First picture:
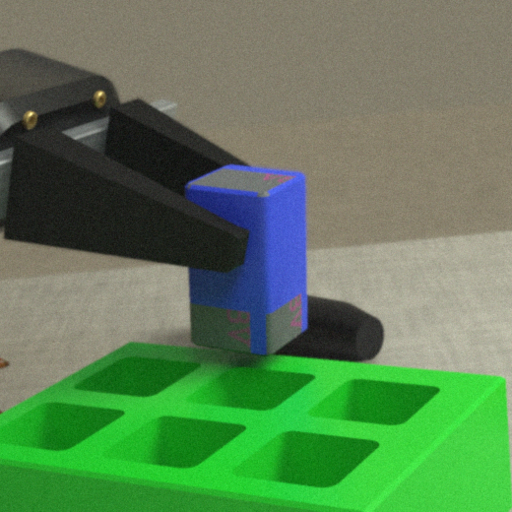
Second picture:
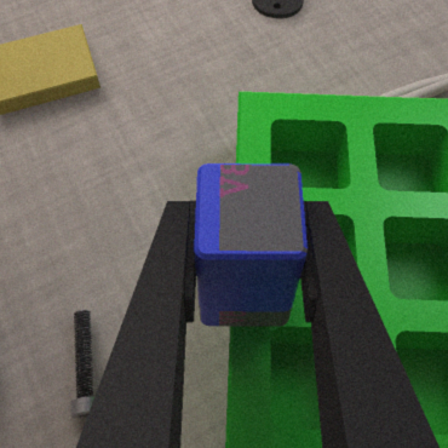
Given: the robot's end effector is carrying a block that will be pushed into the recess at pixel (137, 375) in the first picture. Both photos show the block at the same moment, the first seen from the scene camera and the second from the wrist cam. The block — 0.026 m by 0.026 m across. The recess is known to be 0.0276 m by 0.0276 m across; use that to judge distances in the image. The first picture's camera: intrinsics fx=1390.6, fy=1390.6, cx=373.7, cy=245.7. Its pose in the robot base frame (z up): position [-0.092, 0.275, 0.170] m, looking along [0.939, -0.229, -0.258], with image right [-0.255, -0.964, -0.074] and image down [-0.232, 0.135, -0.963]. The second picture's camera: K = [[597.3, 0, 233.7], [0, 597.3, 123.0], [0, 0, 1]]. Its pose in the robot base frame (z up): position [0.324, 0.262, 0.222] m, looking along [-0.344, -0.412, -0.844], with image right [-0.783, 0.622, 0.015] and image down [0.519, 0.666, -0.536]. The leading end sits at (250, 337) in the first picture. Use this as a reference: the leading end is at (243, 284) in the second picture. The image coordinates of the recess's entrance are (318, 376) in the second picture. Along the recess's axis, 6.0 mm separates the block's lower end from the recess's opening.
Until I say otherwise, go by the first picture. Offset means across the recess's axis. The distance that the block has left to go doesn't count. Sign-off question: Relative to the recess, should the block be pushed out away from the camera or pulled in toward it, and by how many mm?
In toward the camera, 4.5 mm
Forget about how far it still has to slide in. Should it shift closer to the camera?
Yes
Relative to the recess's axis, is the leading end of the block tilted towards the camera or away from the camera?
away
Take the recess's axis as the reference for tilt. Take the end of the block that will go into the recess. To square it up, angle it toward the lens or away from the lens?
Toward the lens
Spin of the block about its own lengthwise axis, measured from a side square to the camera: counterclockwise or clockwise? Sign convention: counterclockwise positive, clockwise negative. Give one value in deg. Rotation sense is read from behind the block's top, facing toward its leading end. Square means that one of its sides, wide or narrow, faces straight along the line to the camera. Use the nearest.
-29
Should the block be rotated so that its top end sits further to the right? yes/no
no
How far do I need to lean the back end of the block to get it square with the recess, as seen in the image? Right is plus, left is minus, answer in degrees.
-4°
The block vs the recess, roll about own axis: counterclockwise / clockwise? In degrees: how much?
counterclockwise, 2°
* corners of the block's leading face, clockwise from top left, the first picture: (192, 344), (233, 318), (306, 329), (267, 357)
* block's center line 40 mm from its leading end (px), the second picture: (249, 220)
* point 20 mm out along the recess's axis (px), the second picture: (328, 362)
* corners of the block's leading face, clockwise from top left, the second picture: (205, 247), (281, 247), (285, 323), (202, 323)
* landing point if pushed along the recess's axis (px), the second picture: (243, 290)
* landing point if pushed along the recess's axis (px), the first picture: (252, 356)
